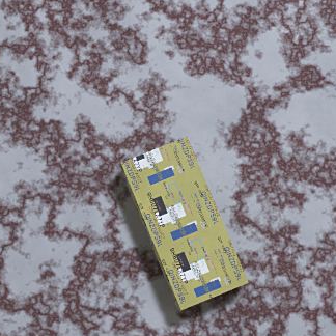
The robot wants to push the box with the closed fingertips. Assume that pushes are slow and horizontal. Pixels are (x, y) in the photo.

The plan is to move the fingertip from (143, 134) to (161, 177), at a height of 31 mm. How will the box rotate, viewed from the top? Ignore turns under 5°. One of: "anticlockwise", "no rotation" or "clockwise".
no rotation
